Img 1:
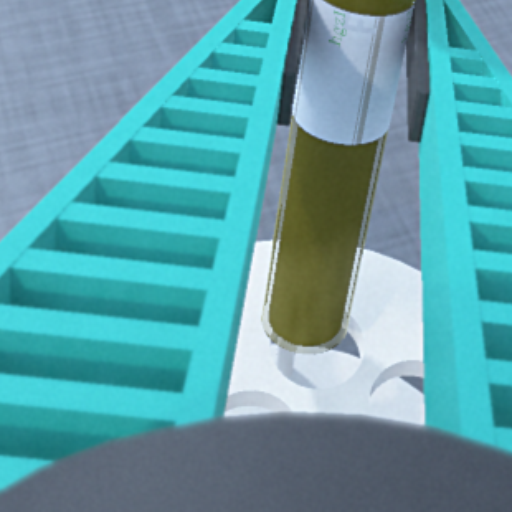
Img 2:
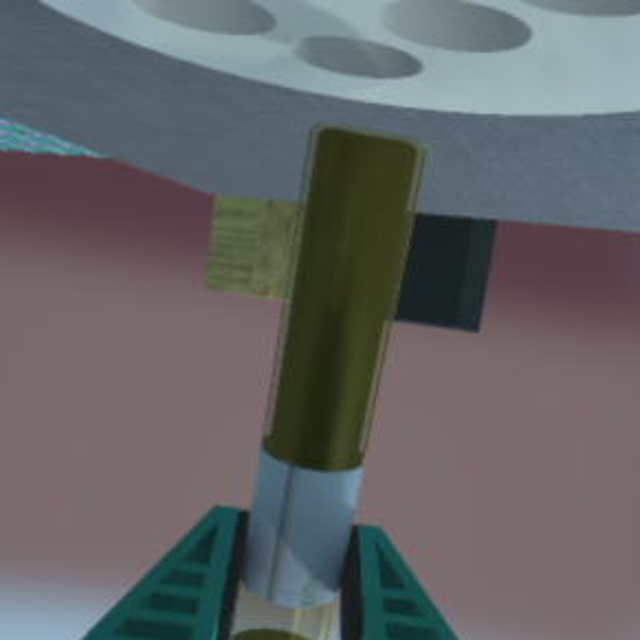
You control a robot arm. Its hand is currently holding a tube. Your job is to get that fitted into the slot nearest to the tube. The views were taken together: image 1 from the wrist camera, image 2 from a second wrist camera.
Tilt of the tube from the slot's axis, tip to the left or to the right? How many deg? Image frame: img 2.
2 deg right
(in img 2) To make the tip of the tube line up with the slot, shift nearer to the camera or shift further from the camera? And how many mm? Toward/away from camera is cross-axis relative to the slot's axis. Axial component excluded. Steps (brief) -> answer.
Img 2: tip at (370, 131), slot at (355, 58)
Img 1: tip at (304, 324), slot at (317, 343)
Let g be the gap along the axis, d the offset away from img 2's camera, and s the offset to the right in img 2
s ≈ 3.8 mm
In img 2 it looks 10.0 mm out along the axis: 0.97 g + 0.25 d = 10.0
In img 1 it looks 3.5 mm out along the axis: 0.5 g + 0.86 d - 0.09 s = 3.5
Solving: g = 10.8 mm, d = -1.8 mm
=> 1.8 mm further
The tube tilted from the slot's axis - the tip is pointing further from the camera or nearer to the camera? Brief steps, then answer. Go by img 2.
If it were straight, the tube would be seen about 79° from end-on
It's seen about 93° from end-on
Its rear end leans 93 - 79 = 14° further from the camera, so its tip points nearer to the camera
=> nearer
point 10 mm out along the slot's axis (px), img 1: (321, 320)
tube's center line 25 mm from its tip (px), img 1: (320, 234)
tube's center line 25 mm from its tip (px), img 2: (341, 288)
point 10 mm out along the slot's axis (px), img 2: (346, 125)
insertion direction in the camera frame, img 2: [0.14, -0.97, -0.18]
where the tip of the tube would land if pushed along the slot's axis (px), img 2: (380, 59)
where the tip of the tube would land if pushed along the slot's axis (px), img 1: (300, 349)
